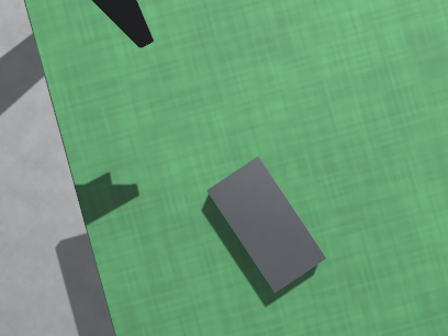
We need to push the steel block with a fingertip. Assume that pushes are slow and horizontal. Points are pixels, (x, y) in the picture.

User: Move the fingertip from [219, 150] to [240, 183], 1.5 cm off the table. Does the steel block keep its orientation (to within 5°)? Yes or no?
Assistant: Yes
